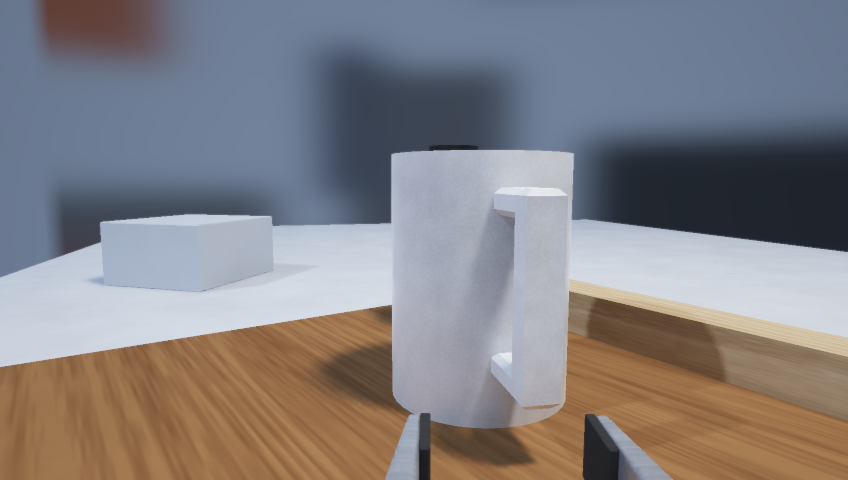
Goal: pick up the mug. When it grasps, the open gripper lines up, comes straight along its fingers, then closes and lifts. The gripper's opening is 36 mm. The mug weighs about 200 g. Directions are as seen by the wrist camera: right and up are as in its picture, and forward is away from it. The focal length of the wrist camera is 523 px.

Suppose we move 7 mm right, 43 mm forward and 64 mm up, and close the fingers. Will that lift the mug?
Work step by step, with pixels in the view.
Open fingertips: (451, 189) and (564, 189)
Their height above the table: 82 mm
Way in: clear.
The fingers overlap it by 24 mm from their tips.
Width at the pads: 13 mm
Once gripped, the pads press on it head-on.
Weight: about 200 g
Center of mass: (483, 292)
The pads can hold that.
Answer: Yes.
